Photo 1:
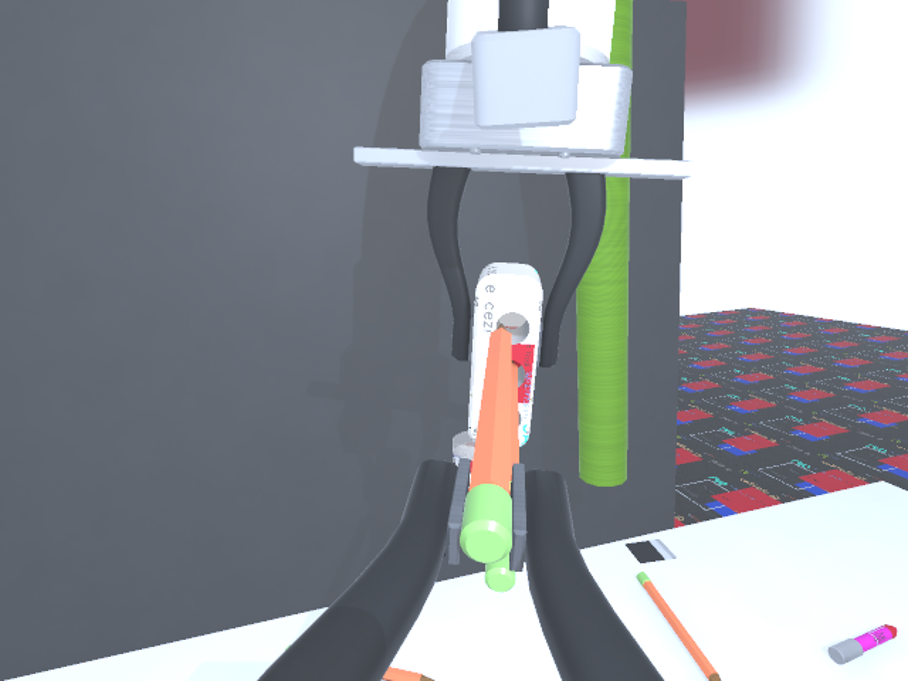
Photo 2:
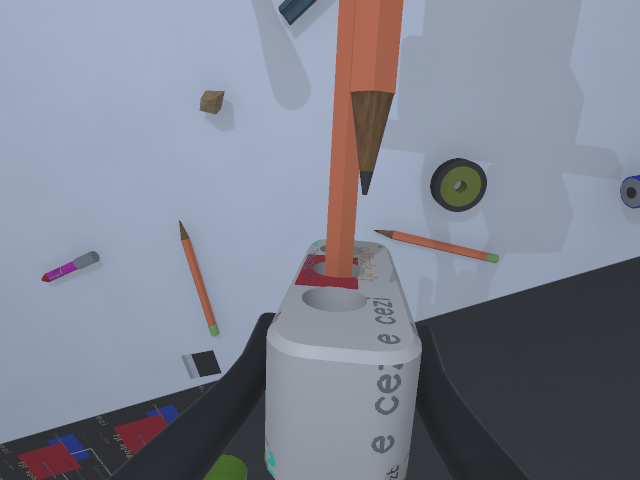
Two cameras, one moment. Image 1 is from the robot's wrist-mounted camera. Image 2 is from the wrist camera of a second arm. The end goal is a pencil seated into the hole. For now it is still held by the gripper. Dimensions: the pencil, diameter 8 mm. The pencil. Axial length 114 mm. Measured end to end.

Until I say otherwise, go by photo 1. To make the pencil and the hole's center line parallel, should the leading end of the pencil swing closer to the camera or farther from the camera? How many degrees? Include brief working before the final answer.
If it were straight, the pencil would be seen about 17° from end-on
It's seen about 17° from end-on
Its back end leans 17 - 17 = 0°
Final answer: 0°

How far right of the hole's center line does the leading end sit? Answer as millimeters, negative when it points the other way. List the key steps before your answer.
Leading end at x=501, y=324, hole at x=512, y=328
Gap along the axis ≈ 22.4 mm
Pushed straight in, it lands at x=502, y=308
Its miss has a component of 10.3 px left
Scale that way ≈ 2.55 px/mm
Offset = 10.3 / 2.55 = 4.0 mm
Final answer: -4.0

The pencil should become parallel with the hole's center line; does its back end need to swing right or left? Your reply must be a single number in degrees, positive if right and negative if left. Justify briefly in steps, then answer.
Leading end at x=501, y=324
50 mm back along its center line: x=497, y=380
If it were straight, that would be at x=497, y=380
The difference has a component of 0.0 px left
At about 3.82 px/mm, that's 0.0 / 3.82 = 0.0 mm
Its back end leans asin(0.0 / 50) = 0° that way
Final answer: 0

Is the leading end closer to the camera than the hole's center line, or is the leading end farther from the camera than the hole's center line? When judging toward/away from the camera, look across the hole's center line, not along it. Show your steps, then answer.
Photo 1: leading end at x=501, y=324, hole at x=512, y=328
Photo 2: leading end at x=364, y=194, hole at x=334, y=298
Let g be the gap along the axis, d the offset away from photo 1's camera, and s the offset to the right in photo 1
s ≈ -4.0 mm
In photo 1 it looks -1.3 mm out along the axis: 0.3 g + 0.95 d + 0.03 s = -1.3
In photo 2 it looks 17.7 mm out along the axis: 0.93 g + 0.38 d = 17.7
Solving: g = 22.4 mm, d = -8.3 mm
Final answer: Closer
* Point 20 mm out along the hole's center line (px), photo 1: x=512, y=345
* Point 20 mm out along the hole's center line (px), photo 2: x=340, y=201
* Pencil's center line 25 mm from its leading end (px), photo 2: x=376, y=32
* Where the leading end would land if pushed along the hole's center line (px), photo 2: x=355, y=316
